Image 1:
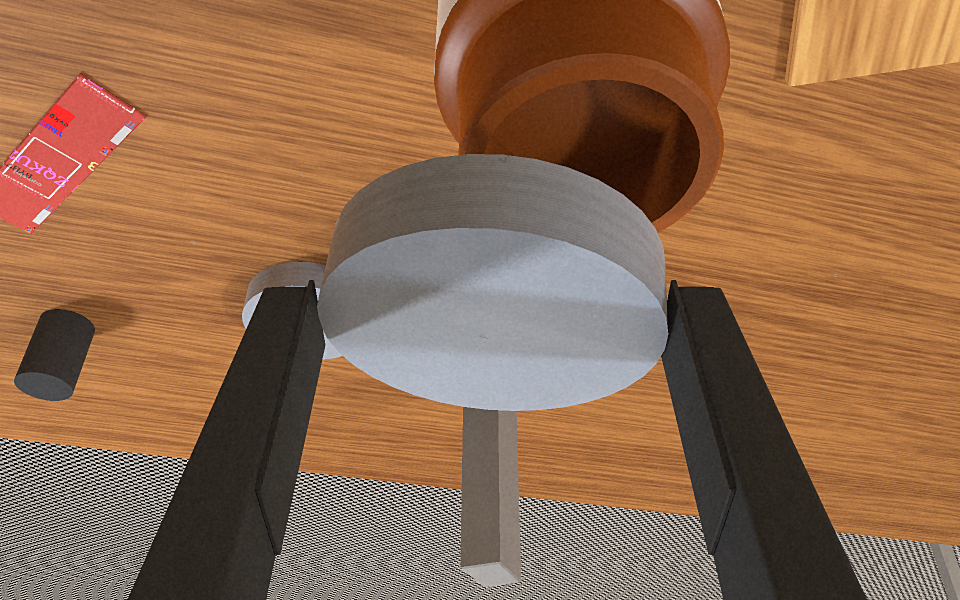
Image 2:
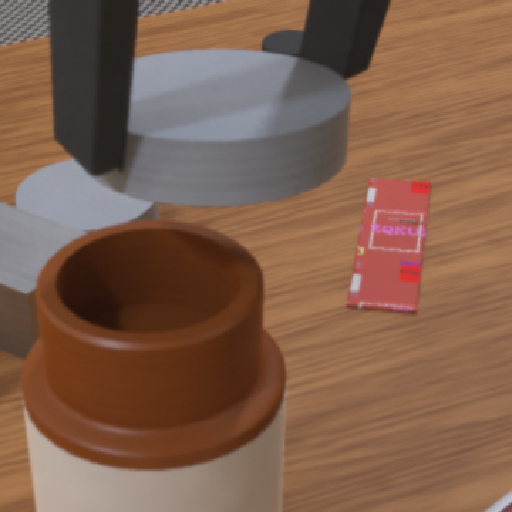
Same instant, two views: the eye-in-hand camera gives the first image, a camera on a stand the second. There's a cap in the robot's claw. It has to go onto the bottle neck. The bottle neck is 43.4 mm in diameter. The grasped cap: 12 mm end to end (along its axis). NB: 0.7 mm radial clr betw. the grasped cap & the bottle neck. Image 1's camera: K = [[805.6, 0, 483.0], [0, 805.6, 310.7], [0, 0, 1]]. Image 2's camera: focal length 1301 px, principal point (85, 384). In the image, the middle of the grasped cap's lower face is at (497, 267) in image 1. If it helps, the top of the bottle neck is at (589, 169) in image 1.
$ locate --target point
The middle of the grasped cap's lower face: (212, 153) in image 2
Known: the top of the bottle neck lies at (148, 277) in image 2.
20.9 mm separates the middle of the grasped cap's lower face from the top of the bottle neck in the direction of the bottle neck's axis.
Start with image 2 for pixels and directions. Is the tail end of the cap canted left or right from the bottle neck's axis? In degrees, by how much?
1 deg right

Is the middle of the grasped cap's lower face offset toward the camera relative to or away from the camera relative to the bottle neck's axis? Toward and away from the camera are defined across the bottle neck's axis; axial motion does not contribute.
away

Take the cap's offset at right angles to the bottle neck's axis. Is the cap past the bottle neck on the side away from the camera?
Yes

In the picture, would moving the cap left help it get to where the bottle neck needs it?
Yes

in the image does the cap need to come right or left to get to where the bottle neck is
left

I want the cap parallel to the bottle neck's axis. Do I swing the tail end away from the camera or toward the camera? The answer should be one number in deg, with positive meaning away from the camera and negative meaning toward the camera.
-7

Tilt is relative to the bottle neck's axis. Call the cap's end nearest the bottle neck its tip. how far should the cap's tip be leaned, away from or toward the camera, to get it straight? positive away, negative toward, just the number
+7°
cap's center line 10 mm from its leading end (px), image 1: (491, 324)
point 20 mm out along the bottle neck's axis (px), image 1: (600, 261)
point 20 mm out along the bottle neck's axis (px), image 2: (144, 185)
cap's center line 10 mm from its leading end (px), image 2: (212, 101)
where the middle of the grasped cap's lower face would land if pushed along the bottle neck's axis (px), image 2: (212, 249)
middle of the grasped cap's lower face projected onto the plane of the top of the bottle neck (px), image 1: (495, 170)

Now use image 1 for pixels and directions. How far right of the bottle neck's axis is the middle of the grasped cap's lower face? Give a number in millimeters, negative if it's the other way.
-15.4

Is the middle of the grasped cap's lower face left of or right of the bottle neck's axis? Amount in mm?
15.4 mm left
